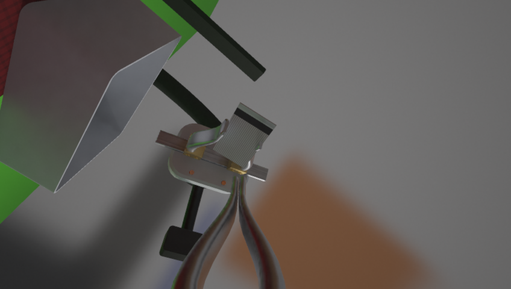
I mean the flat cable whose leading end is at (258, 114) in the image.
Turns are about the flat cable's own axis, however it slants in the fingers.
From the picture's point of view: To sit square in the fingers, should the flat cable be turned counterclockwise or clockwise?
counterclockwise
